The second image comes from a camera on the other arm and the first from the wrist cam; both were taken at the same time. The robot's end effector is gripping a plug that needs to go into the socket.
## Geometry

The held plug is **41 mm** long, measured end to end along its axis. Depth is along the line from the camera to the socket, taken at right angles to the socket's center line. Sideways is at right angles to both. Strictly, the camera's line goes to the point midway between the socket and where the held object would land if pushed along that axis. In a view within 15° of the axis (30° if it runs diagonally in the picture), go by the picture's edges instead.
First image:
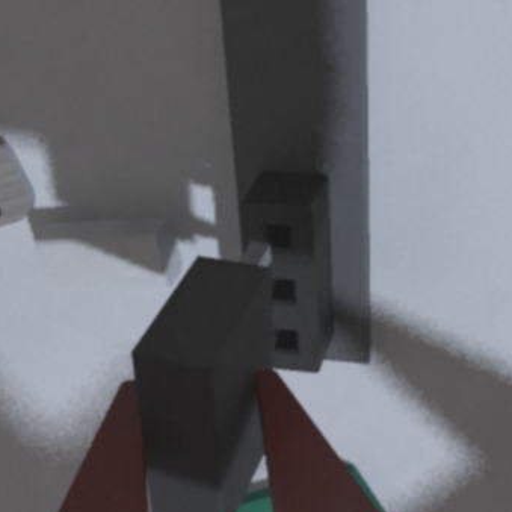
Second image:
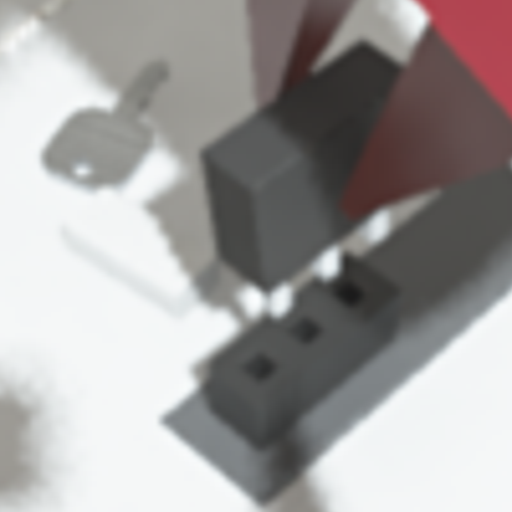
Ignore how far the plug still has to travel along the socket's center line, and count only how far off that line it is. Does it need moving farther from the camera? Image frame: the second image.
No.
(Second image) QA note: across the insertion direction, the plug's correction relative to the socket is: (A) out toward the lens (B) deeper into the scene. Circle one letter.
A
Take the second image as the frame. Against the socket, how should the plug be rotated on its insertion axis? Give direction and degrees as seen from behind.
Anticlockwise 4°
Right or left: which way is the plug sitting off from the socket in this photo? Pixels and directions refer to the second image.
right
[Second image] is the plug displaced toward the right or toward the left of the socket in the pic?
toward the right
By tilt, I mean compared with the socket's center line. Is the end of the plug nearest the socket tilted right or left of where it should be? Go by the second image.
right
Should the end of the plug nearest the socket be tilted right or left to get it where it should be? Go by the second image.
left
